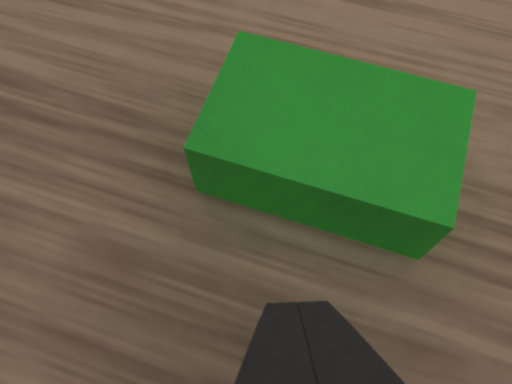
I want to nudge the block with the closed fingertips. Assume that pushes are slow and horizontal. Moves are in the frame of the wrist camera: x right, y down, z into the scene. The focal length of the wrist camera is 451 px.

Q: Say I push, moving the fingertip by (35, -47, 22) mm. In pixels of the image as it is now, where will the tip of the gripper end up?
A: (407, 133)

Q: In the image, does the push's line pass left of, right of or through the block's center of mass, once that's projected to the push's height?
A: Right of it

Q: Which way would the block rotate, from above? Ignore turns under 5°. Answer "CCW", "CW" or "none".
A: CCW
